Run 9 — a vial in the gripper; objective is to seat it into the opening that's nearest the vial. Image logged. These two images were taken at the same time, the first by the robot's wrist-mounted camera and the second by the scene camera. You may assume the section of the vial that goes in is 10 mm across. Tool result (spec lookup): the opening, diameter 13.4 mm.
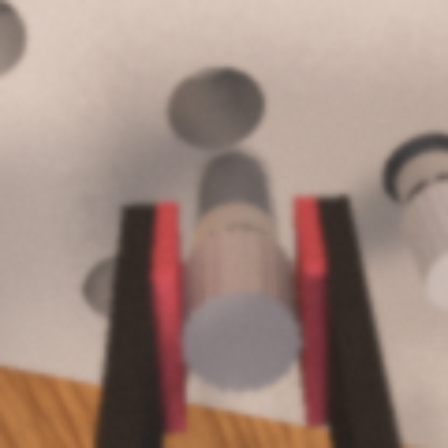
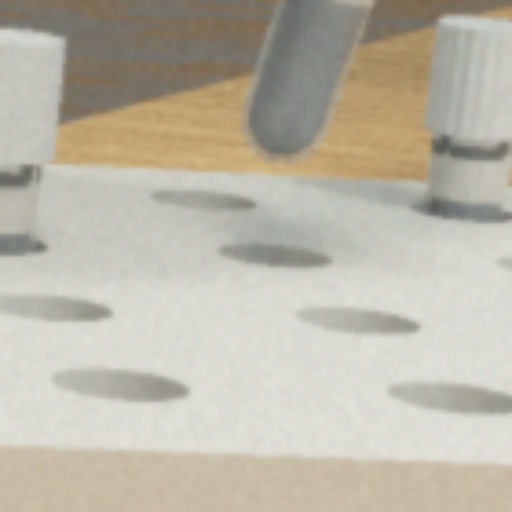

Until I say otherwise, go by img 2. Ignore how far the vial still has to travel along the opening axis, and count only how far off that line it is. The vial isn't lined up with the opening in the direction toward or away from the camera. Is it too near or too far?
Too far

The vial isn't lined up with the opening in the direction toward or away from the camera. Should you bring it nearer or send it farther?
Nearer

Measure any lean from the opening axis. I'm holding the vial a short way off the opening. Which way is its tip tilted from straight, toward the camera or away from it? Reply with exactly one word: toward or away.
away

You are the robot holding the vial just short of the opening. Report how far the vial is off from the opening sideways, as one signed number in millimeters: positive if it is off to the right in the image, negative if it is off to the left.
-2 mm

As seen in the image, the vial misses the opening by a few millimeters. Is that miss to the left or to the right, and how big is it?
To the left, 2 mm

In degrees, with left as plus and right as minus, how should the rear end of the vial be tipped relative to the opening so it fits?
+12°

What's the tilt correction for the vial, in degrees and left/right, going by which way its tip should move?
12° right
